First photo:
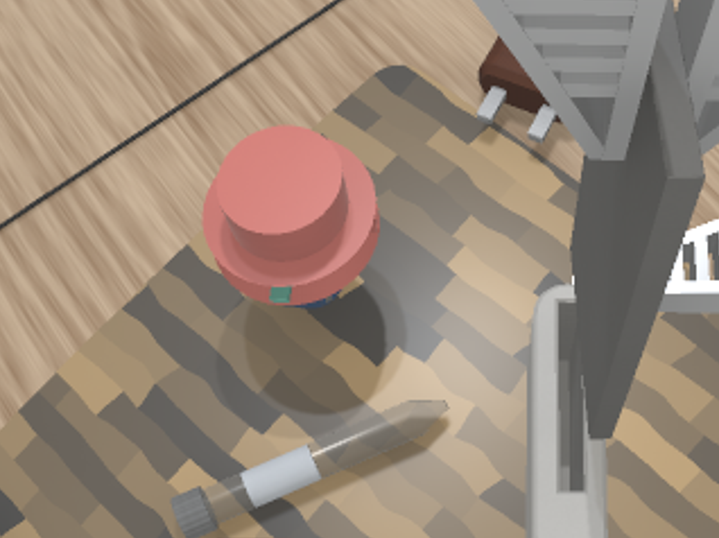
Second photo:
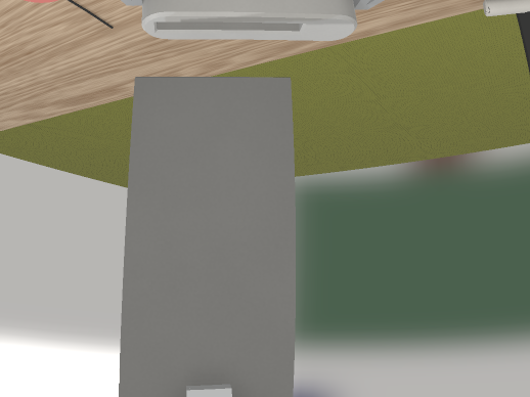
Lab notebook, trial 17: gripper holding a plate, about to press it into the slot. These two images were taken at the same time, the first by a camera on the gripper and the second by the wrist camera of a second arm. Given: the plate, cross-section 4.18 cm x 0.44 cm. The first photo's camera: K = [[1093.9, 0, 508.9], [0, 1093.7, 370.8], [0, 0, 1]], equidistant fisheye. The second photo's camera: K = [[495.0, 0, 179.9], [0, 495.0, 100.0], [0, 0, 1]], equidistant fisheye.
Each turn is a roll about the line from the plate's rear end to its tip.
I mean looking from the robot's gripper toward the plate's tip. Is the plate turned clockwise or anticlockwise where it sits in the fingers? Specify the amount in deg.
3° anticlockwise
